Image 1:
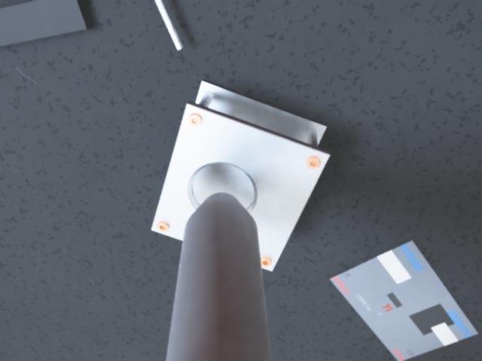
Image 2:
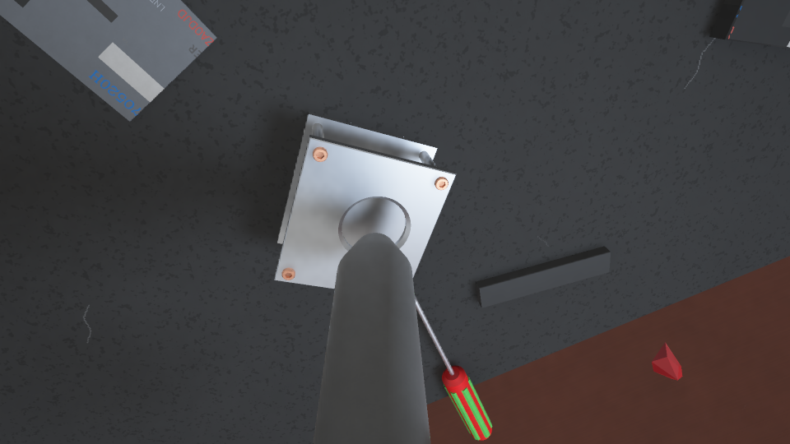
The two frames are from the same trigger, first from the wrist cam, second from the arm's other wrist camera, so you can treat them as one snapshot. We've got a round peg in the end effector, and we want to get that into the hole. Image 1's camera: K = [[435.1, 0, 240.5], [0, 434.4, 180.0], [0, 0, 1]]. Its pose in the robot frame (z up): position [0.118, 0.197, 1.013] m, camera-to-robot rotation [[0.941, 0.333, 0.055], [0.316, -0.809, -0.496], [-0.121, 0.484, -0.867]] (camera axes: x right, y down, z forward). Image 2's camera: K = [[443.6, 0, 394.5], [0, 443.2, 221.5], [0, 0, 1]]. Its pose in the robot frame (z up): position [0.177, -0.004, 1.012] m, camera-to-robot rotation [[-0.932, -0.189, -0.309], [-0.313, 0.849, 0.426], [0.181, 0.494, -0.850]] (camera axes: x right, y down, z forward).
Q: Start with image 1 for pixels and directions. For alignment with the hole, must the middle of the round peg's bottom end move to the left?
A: Yes
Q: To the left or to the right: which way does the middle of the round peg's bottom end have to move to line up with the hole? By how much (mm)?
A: Left, 1.8 mm
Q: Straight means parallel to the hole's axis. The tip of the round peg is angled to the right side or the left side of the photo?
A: It is angled to the left side.
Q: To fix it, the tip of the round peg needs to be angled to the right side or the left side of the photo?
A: It needs to be angled to the right side.
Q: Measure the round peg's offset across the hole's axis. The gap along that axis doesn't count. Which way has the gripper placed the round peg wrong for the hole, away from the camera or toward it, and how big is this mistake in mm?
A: Toward the camera, 1.7 mm.
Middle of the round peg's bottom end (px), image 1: [221, 209]
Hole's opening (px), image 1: [222, 193]
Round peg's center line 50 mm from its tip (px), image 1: [220, 291]
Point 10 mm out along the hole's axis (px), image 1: [218, 205]
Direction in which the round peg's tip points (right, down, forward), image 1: [-0.03, -0.49, 0.87]
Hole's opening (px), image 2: [375, 229]
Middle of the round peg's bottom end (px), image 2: [375, 249]
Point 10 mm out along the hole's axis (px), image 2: [378, 240]
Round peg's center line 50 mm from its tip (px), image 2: [373, 333]
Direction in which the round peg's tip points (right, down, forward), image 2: [-0.03, -0.49, 0.87]
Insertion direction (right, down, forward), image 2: [-0.18, -0.49, 0.85]
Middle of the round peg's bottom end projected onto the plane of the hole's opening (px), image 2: [370, 231]
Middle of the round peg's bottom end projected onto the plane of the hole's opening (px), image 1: [226, 191]
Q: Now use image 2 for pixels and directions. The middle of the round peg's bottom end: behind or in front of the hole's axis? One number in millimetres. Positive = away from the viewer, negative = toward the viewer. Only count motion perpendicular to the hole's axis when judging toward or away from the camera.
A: 0.7
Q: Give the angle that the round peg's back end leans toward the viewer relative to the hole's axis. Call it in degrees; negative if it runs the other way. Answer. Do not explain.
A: 2
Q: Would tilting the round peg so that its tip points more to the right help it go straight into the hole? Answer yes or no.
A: no
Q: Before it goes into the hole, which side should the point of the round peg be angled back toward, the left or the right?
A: It should be angled back toward the left.
